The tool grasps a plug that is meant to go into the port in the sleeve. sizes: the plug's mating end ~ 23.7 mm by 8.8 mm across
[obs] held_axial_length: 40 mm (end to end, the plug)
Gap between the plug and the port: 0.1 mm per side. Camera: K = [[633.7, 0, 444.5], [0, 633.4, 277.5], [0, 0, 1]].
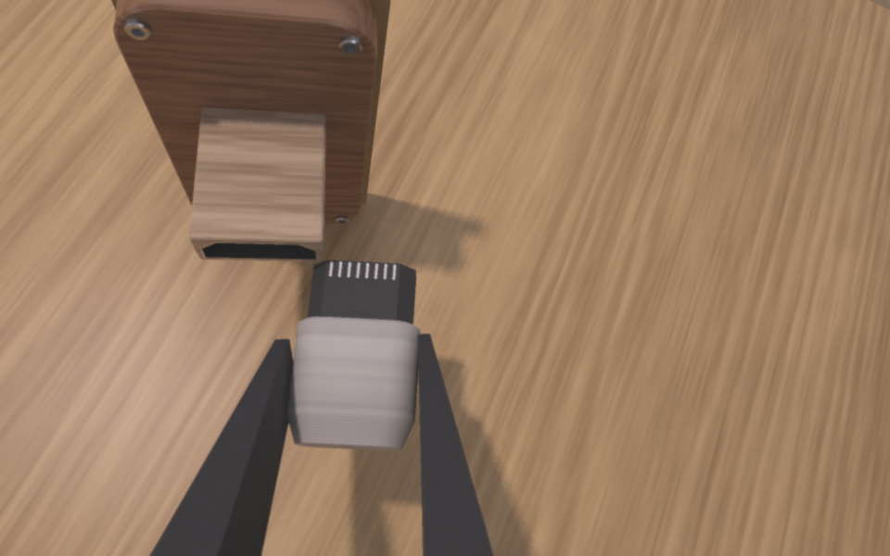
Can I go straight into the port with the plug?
No. Swing the plug's rear end 5° to the right, pivoting on its tip. Twist it 8° clockwise, as seen from its rear end. Shift the plug 23 mm to the left and 6 mm nearer to the camera. Then push it straight in.
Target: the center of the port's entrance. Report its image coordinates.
(259, 251)
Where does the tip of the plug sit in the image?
(365, 268)
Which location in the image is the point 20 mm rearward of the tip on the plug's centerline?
(357, 352)
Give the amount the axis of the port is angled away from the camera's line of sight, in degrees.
69
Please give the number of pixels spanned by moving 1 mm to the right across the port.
4.8
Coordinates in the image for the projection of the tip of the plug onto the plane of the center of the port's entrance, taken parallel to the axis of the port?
(365, 263)
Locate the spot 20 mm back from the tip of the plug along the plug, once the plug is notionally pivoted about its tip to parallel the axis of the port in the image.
(365, 352)
